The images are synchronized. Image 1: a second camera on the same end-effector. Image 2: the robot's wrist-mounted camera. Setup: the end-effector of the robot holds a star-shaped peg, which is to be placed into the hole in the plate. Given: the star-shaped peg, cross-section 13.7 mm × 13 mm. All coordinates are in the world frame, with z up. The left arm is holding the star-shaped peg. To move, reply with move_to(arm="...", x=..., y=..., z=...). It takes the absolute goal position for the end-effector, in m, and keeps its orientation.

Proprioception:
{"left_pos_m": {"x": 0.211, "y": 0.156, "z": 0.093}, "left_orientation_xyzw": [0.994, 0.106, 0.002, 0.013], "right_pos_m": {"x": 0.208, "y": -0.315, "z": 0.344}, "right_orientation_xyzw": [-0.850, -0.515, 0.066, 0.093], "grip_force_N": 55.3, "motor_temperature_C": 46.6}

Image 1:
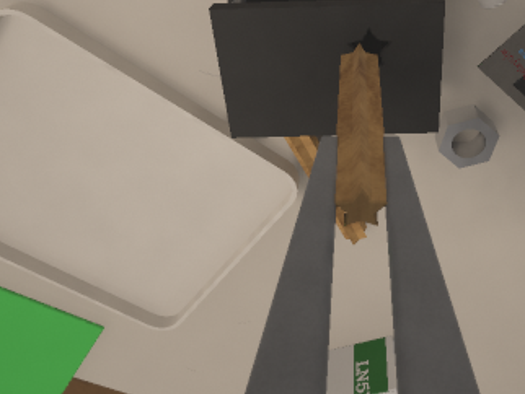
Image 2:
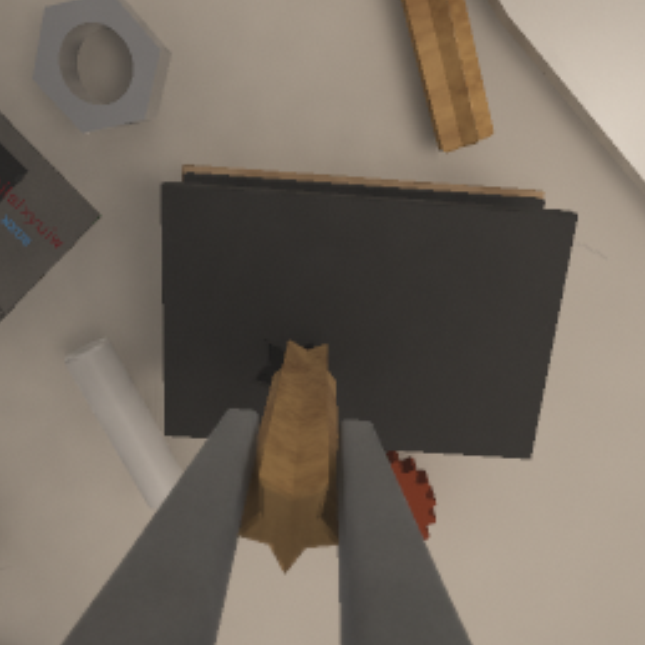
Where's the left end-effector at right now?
{"x": 0.211, "y": 0.156, "z": 0.093}

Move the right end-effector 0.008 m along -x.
move_to(arm="right", x=0.200, y=-0.315, z=0.344)
